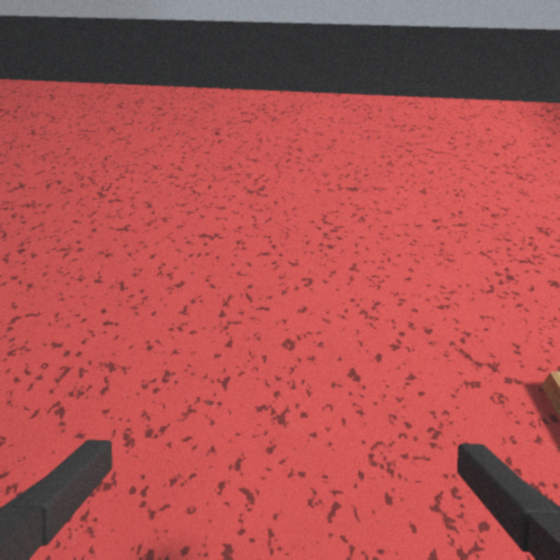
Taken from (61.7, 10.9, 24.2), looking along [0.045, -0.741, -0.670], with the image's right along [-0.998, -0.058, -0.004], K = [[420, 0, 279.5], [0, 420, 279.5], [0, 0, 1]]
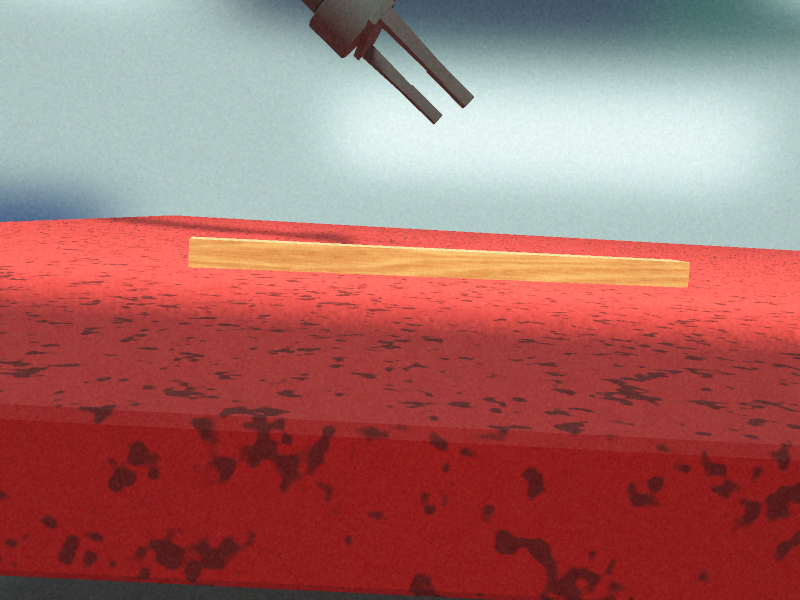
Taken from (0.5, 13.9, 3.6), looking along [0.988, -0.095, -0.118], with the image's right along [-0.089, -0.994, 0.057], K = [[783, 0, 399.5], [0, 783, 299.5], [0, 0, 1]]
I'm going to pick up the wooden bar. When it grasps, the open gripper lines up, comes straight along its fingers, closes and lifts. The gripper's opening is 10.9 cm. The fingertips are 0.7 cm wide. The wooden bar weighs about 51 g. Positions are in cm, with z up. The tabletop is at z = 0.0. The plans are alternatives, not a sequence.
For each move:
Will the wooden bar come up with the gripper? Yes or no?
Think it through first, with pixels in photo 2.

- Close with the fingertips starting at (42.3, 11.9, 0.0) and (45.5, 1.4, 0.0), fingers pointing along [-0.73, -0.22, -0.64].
Open fingertips: (364, 273) and (538, 277)
Their height above the table: 0.0 cm
Way in: a finger hits the wooden bar at (342, 244).
Answer: No

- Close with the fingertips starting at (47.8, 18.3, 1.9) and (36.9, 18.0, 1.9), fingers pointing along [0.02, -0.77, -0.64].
Open fingertips: (254, 228) and (237, 235)
Their height above the table: 1.9 cm
Way in: clear.
Between the pads: nothing. They close 0.2 cm to the side of it.
Answer: No
